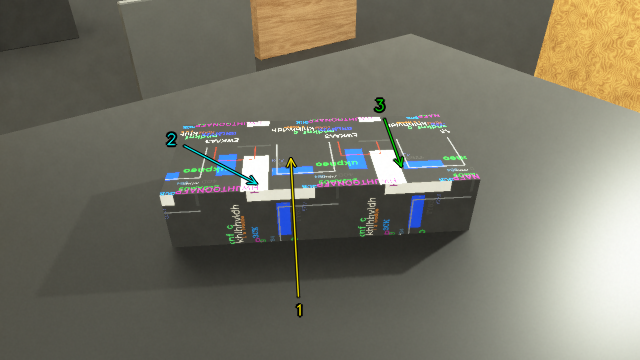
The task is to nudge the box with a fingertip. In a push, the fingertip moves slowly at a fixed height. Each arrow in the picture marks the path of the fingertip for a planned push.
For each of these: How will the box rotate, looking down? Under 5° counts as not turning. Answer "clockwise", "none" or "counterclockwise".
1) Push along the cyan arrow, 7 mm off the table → counterclockwise
